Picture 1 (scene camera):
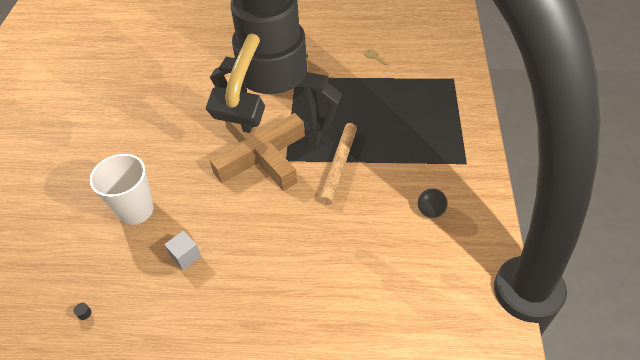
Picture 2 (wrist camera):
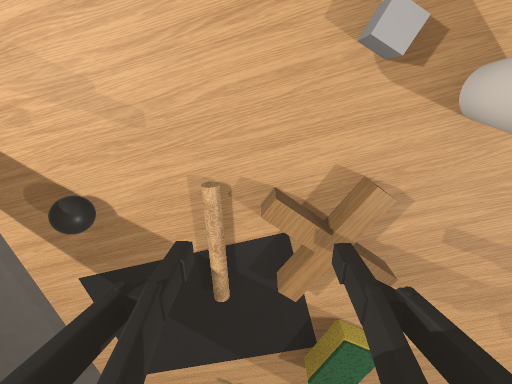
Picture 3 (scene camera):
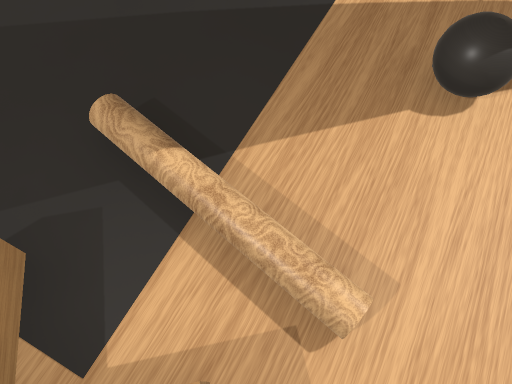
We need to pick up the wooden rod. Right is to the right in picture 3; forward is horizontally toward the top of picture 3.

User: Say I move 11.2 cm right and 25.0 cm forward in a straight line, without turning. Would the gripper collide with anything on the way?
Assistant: No.
